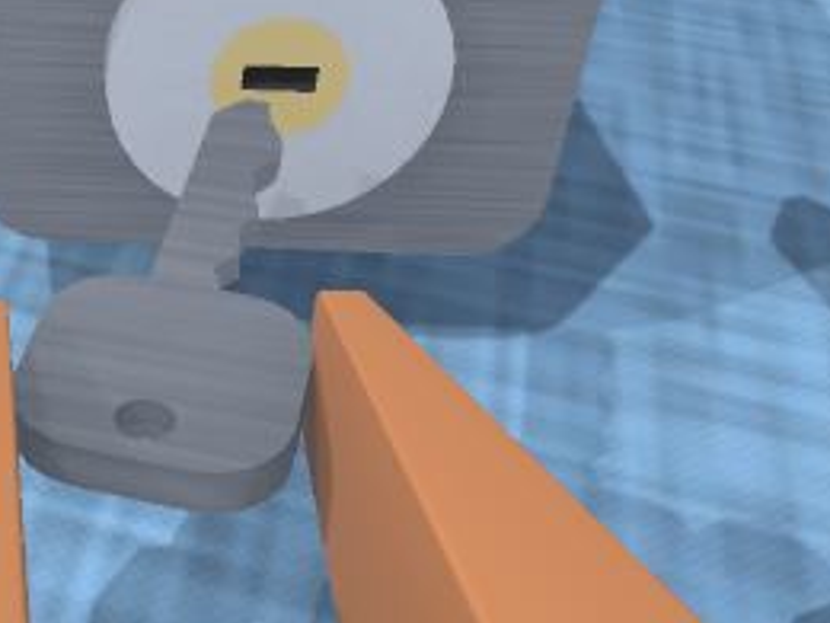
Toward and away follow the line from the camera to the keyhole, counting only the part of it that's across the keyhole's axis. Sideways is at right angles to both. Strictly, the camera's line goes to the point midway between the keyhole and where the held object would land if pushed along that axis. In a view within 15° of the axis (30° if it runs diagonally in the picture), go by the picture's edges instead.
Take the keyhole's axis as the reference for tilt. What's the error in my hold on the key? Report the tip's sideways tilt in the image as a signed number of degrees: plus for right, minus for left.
17.4°

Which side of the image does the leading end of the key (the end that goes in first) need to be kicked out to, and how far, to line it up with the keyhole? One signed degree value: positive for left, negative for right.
17.4°

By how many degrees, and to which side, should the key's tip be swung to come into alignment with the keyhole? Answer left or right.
17.4 degrees, left

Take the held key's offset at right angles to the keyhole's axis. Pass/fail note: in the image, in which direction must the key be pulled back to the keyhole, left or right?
Right

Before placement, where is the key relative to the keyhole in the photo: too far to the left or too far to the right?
It's too far to the left.

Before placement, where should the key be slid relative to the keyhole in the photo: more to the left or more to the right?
It should be slid more to the right.

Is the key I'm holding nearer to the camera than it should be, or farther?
It's nearer than it should be.

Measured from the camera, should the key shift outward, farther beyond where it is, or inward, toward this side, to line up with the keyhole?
Outward

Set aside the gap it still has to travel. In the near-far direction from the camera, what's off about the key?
It's too near the camera.

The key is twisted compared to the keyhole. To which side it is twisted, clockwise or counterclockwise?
Counterclockwise

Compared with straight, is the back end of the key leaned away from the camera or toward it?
Toward the camera

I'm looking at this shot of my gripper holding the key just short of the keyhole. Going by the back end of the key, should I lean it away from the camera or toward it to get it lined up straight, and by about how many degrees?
Away from the camera, 7.5°
